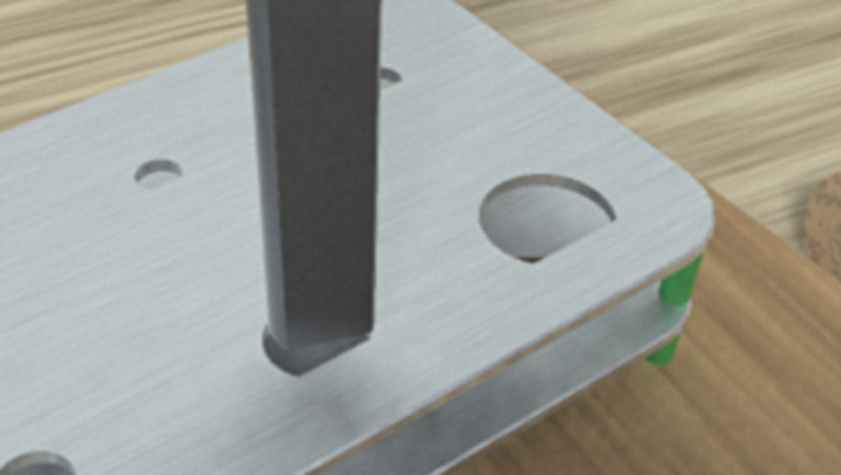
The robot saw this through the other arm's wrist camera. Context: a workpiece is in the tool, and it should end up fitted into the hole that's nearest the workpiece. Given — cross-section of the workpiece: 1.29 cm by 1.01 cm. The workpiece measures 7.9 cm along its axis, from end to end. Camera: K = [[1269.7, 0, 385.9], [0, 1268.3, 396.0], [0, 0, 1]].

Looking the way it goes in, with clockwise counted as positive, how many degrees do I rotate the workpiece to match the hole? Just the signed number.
-19
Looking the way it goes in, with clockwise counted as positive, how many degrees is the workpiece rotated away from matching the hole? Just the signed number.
+19
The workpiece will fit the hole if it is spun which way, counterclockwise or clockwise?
counterclockwise
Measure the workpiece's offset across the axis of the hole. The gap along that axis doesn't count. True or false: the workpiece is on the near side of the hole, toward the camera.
True
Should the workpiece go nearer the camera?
No
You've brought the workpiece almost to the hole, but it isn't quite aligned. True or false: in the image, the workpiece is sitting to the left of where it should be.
False
